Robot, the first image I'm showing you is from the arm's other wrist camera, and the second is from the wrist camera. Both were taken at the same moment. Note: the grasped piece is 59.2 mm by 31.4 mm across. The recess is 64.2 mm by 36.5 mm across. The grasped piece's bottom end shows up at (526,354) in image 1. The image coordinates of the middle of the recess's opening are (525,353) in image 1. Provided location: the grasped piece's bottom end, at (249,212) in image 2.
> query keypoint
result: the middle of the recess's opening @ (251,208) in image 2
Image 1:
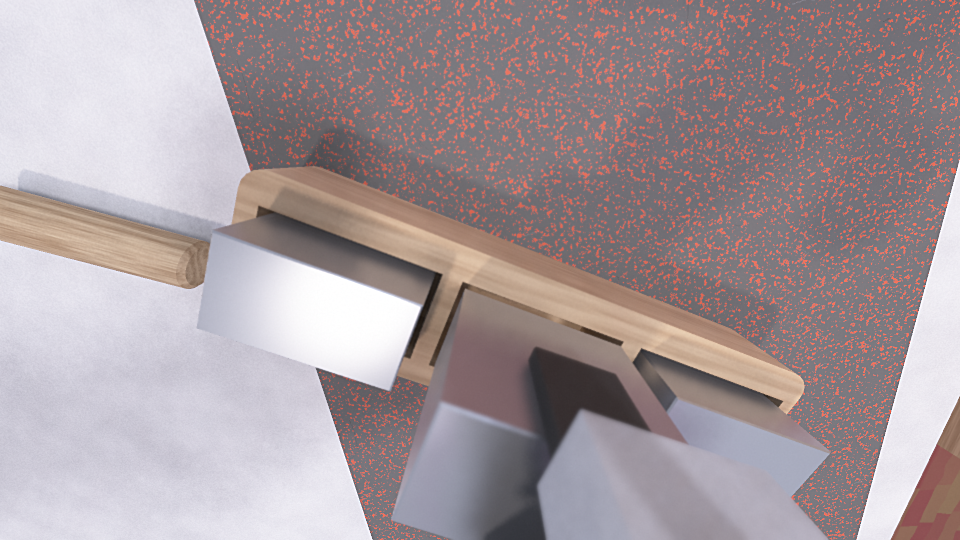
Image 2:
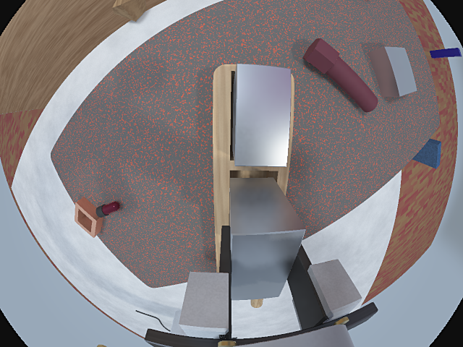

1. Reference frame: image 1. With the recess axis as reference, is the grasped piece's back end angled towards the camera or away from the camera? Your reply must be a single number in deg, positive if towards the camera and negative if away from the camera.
1

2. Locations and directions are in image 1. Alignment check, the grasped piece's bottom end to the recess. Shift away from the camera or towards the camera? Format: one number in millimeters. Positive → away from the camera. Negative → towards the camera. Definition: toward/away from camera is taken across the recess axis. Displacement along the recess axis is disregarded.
2.3

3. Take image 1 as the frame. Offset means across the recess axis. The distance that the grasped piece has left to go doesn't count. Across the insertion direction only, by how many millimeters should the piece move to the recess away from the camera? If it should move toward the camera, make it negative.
+2.3 mm

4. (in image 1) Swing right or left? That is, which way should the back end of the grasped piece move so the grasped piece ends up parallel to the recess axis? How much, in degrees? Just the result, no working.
right, 2°

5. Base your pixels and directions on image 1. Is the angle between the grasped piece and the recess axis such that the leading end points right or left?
right

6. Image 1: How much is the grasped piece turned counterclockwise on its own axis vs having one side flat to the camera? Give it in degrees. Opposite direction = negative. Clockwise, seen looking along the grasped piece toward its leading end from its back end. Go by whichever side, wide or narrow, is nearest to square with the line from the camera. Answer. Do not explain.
-32
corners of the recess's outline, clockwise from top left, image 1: (462,281), (624,341), (579,416), (428,365)
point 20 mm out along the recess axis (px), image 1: (532,386)
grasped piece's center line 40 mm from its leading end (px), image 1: (540,437)
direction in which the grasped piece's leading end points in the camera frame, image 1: [0.03, -0.30, 0.95]
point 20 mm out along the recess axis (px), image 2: (255,222)
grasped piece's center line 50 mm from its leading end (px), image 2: (259,261)
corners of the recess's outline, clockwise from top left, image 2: (229,170), (278,170), (268,237), (228,238)
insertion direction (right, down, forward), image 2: [0.00, -0.31, 0.95]
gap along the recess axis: 4.3 mm
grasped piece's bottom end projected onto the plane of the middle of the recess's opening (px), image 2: (249,209)
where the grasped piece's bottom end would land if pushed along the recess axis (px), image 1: (525,348)
